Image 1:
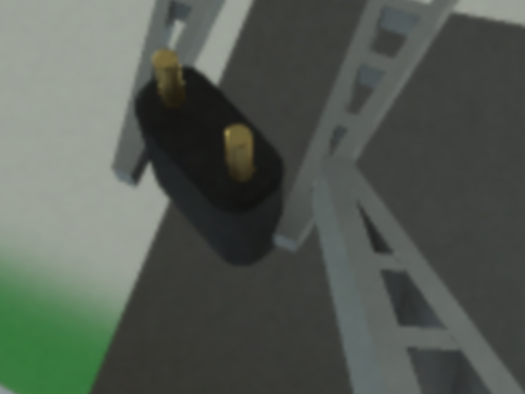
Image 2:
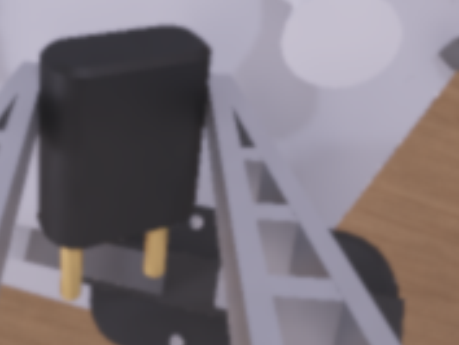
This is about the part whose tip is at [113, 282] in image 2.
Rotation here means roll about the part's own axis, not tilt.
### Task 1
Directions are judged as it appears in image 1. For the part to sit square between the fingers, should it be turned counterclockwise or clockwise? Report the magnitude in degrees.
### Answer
Counterclockwise, 27 degrees
